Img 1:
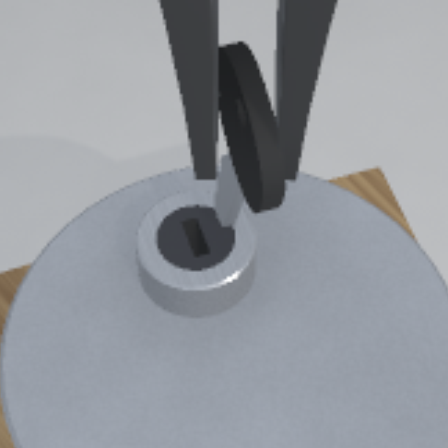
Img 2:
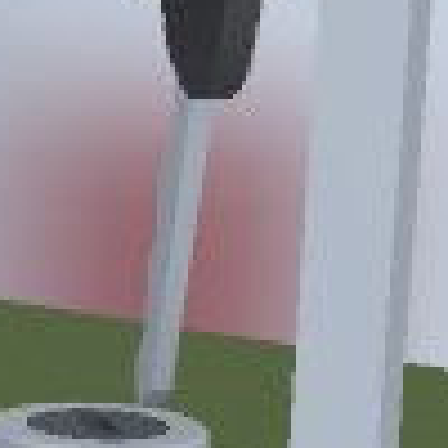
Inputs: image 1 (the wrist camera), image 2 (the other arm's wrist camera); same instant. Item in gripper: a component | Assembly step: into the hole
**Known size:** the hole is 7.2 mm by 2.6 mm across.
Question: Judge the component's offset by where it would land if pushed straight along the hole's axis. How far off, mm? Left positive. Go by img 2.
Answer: -4 mm
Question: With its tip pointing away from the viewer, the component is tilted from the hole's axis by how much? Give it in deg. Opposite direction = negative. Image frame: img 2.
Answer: 21
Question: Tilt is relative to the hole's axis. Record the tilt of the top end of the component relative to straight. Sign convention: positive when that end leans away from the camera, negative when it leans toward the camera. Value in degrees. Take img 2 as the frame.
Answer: -21°
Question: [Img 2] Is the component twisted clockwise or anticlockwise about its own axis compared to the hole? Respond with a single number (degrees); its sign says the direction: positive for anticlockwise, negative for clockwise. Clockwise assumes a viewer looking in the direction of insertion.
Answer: -2
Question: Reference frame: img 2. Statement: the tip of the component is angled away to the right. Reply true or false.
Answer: false
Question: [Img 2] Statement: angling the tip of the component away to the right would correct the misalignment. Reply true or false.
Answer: true
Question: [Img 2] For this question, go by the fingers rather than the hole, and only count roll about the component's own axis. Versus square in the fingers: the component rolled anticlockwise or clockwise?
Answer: anticlockwise
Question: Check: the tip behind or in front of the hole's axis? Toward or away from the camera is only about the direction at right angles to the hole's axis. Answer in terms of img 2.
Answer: behind
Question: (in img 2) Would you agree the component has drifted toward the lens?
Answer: No
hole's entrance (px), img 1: (195, 237)
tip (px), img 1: (221, 211)
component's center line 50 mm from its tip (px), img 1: (255, 104)
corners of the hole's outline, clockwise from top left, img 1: (180, 221), (196, 217), (210, 253), (194, 257)
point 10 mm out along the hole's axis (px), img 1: (193, 199)
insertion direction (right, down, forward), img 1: [-0.01, 0.46, 0.89]
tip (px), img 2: (149, 398)
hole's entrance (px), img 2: (98, 424)
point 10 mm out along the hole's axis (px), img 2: (103, 309)
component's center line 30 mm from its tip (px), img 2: (192, 89)
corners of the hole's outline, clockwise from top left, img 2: (73, 415), (101, 415), (123, 433), (94, 433)
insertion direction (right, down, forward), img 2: [-0.04, 0.96, 0.26]
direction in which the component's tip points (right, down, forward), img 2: [-0.10, 0.80, 0.60]
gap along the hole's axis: 2 mm
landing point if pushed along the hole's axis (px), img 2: (148, 418)
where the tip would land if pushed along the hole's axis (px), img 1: (222, 217)
